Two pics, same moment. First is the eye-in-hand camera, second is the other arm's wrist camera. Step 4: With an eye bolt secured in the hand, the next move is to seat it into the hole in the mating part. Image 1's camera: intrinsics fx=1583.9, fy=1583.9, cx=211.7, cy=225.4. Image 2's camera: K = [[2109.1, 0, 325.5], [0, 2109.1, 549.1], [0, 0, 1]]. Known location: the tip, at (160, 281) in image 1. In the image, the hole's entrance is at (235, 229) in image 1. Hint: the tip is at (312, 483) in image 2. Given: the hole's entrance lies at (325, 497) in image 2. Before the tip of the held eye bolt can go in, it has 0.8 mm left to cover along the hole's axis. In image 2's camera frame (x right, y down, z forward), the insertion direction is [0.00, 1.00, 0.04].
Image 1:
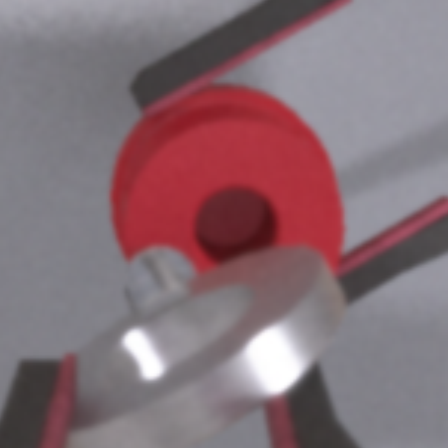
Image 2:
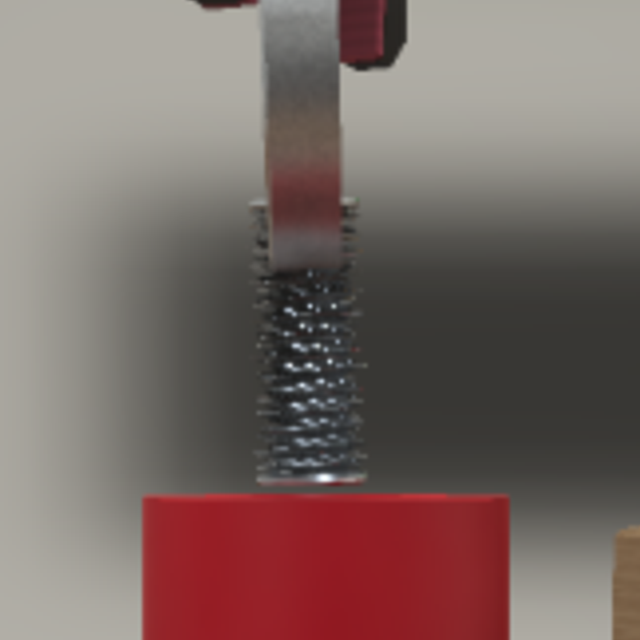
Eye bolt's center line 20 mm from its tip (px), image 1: (176, 330)
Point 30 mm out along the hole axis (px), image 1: (261, 295)
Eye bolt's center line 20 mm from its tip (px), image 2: (303, 190)
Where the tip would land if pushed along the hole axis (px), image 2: (312, 494)
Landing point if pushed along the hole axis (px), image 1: (159, 280)
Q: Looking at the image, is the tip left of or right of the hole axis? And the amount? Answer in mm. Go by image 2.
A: 1 mm left
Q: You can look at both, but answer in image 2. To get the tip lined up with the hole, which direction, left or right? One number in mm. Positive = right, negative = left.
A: 1
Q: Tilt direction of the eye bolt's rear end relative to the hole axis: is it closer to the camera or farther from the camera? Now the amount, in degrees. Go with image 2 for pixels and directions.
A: 2.3 degrees closer
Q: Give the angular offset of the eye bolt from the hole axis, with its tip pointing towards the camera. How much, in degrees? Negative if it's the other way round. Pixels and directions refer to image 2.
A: -2.3
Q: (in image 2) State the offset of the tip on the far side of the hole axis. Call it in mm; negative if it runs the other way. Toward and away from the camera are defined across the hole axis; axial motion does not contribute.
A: 10
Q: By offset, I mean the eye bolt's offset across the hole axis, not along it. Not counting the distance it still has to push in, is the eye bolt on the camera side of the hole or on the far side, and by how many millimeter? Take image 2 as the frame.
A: On the far side, 10 mm.
